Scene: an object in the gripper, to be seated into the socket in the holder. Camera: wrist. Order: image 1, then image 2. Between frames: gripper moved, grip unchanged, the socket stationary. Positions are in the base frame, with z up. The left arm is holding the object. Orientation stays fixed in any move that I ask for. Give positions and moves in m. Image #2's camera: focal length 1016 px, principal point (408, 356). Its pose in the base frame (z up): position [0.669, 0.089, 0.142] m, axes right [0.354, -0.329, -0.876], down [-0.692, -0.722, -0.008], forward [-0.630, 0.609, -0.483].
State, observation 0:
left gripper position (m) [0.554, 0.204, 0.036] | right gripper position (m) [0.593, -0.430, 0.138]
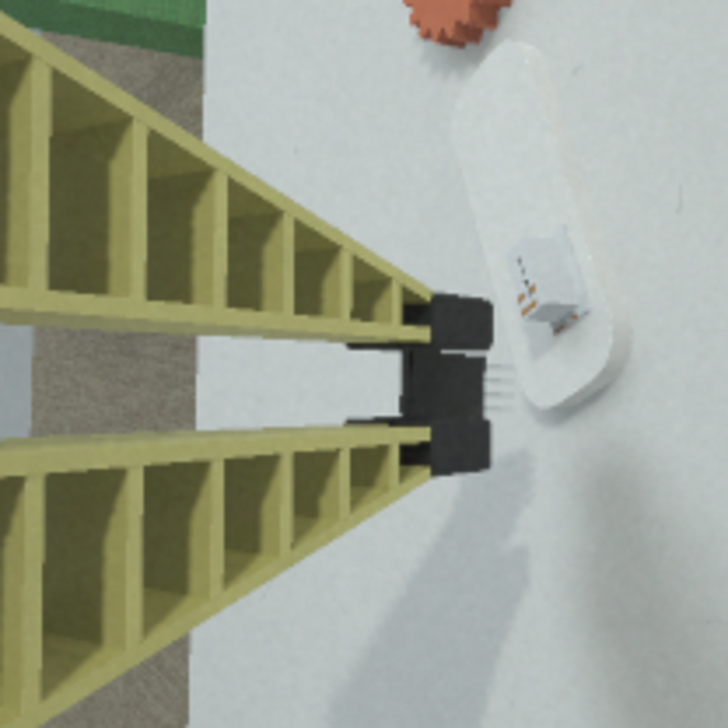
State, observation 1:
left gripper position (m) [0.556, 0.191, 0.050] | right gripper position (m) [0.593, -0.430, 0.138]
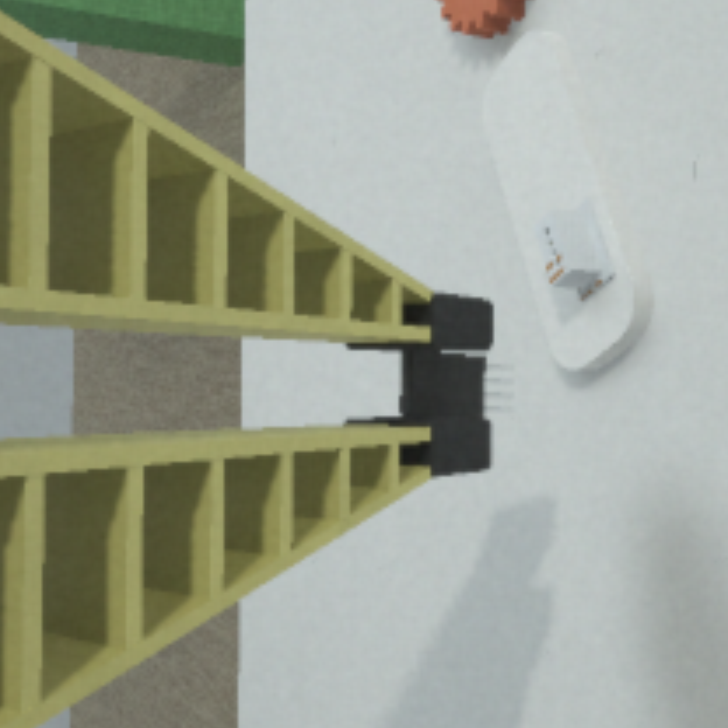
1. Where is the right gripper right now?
[0.593, -0.430, 0.138]
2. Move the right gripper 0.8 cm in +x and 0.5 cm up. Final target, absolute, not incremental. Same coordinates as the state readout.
[0.601, -0.430, 0.143]
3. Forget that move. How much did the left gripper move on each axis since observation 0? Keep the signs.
[0.002, -0.013, 0.014]
